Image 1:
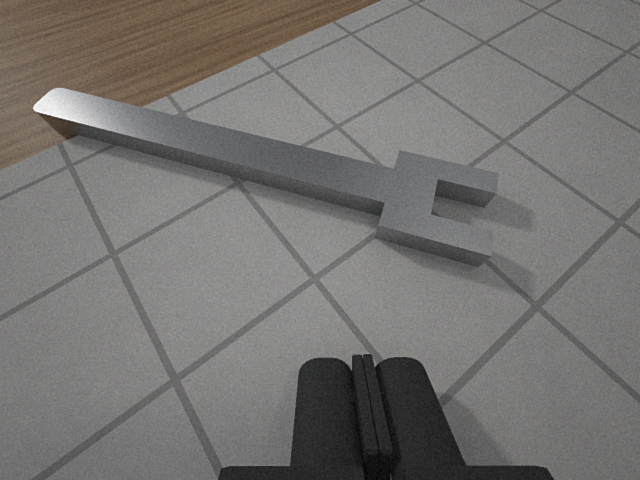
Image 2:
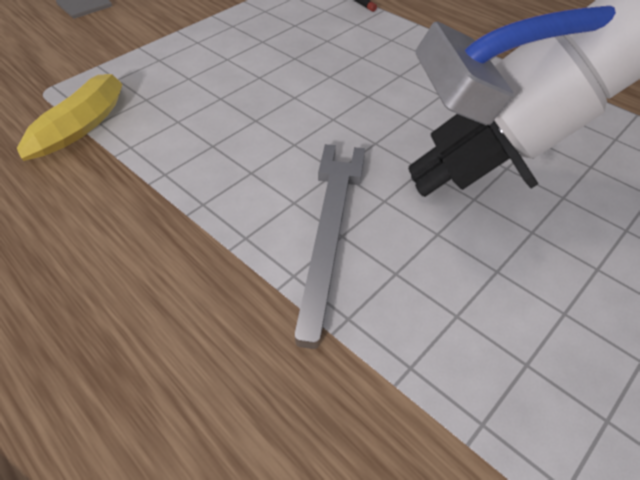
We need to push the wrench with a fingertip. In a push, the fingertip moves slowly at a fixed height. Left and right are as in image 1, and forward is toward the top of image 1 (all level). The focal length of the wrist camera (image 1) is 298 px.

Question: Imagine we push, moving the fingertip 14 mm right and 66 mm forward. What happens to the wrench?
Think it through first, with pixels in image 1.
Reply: The push goes from (361, 371) to (387, 172).
In image 1, it goes mostly up.
The center of mass is at (264, 161).
The push's line passes right of the center of mass.
Pushing up, right of the center of mass, turns it counterclockwise.
Answer: It slides, and turns counterclockwise by about 15° (seen from above).
